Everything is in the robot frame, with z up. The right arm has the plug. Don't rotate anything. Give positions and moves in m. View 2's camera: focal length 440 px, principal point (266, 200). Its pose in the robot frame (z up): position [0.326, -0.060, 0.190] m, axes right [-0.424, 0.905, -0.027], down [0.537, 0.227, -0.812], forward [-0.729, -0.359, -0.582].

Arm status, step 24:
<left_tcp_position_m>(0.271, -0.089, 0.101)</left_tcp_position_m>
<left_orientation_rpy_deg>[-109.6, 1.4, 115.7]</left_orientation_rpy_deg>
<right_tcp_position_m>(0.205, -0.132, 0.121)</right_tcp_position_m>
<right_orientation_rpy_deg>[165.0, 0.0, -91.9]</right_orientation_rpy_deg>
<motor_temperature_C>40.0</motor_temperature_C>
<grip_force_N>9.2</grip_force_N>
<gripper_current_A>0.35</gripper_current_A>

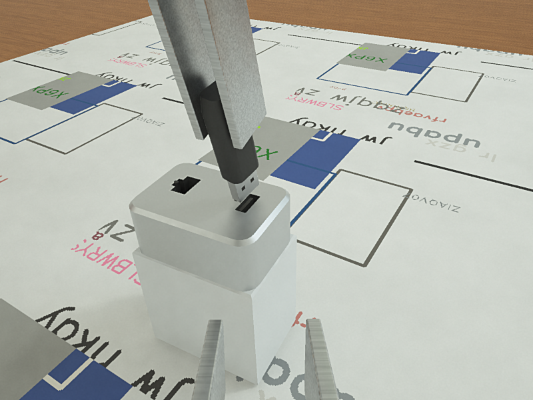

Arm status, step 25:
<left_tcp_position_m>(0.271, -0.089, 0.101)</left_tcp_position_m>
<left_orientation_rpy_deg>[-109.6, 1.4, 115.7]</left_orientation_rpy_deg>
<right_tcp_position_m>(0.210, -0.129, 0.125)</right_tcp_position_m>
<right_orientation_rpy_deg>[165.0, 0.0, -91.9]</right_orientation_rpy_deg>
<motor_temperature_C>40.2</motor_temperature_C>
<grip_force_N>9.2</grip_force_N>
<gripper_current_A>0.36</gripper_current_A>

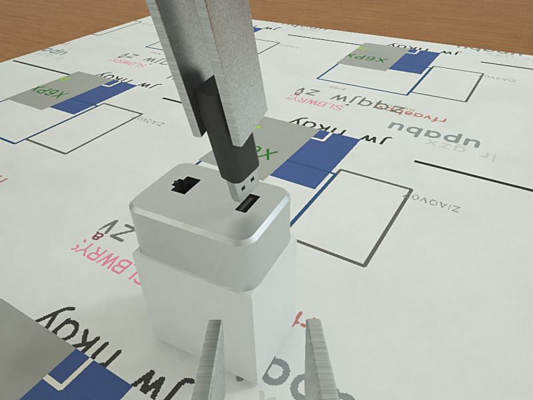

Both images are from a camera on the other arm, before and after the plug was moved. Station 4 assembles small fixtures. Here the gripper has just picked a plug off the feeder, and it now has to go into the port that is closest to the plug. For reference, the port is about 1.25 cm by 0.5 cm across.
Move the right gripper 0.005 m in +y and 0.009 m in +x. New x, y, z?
(0.219, -0.124, 0.125)
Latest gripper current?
0.36 A
